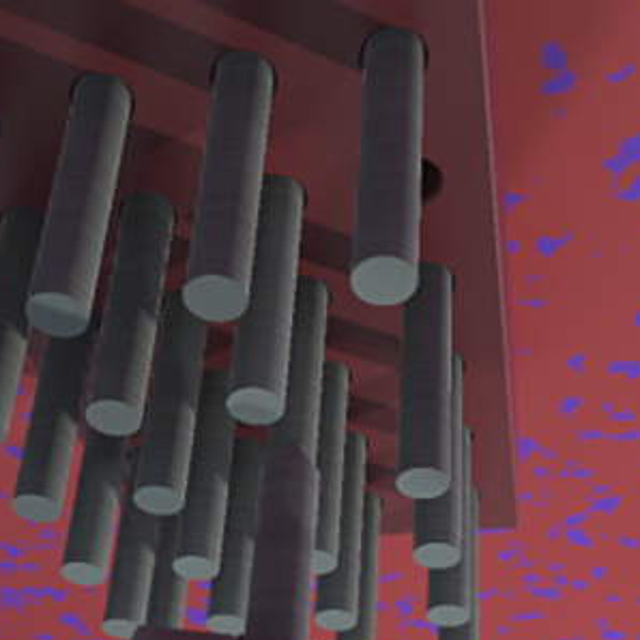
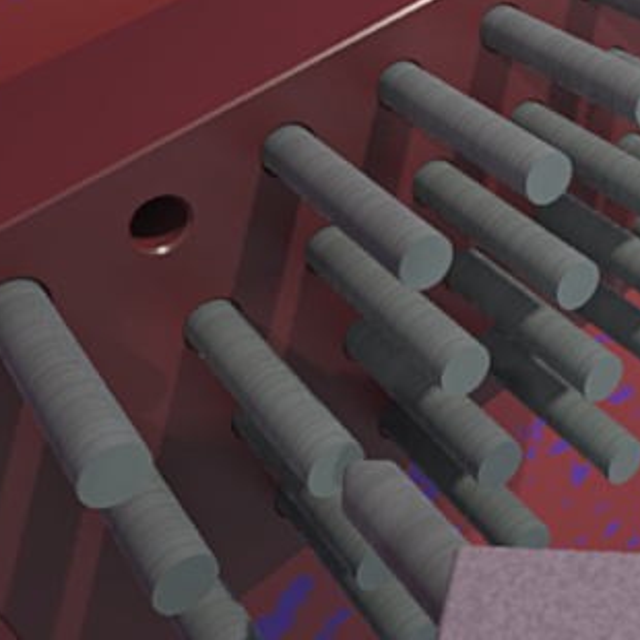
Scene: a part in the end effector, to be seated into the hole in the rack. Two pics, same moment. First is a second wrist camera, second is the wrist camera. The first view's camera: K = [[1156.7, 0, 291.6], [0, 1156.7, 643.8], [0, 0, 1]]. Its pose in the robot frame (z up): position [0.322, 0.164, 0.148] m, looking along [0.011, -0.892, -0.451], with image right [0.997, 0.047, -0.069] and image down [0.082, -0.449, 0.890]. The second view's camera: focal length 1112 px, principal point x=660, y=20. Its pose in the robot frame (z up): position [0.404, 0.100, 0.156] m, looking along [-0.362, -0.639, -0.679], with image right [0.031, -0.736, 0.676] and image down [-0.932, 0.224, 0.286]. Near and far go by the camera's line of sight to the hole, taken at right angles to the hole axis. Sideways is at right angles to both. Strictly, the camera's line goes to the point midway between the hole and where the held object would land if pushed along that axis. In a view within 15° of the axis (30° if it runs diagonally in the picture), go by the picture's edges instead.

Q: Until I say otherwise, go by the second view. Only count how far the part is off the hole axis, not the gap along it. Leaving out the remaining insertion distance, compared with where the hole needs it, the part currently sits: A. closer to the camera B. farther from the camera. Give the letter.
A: B
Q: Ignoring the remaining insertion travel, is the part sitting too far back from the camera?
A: Yes.
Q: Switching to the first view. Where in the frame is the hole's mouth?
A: x=412, y=182
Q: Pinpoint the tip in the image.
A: x=292, y=445
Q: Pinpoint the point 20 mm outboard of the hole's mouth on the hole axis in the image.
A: x=408, y=308
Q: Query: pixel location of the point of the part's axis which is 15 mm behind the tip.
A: x=282, y=563
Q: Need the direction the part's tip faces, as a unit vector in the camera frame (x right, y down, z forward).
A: [0.07, -0.89, 0.45]
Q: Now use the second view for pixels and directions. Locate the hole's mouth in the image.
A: x=160, y=224
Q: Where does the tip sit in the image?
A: x=352, y=468
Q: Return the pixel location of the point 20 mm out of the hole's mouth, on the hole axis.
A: x=231, y=302
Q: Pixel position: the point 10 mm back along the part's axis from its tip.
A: x=404, y=527
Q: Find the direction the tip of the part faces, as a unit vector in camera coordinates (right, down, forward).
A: [-0.68, -0.29, 0.68]
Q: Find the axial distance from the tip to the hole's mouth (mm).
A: 37.7
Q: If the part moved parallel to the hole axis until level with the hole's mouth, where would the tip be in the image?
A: x=203, y=297
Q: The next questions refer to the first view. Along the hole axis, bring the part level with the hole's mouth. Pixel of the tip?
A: x=313, y=197
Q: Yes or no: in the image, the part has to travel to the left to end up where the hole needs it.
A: No
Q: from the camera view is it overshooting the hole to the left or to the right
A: to the left
